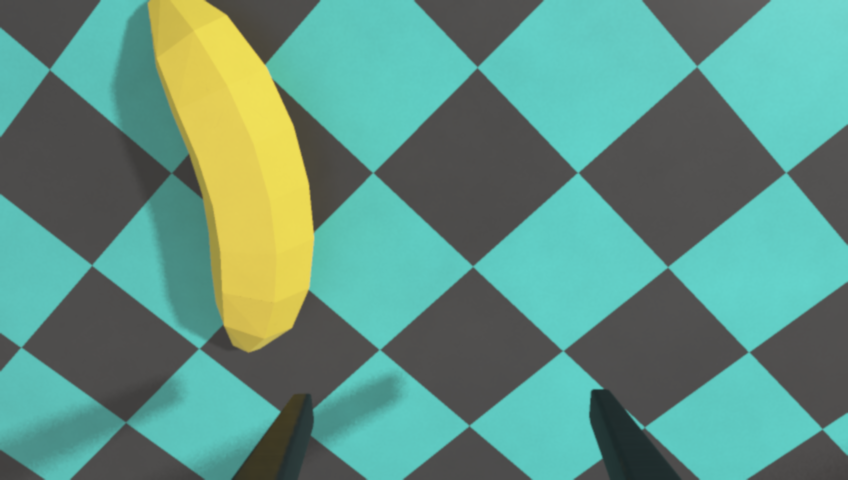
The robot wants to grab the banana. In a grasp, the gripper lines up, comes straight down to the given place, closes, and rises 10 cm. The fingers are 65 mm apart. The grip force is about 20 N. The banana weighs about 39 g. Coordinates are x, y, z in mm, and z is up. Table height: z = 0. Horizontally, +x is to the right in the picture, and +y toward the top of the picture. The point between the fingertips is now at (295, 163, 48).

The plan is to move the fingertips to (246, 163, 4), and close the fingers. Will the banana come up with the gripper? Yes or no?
Yes
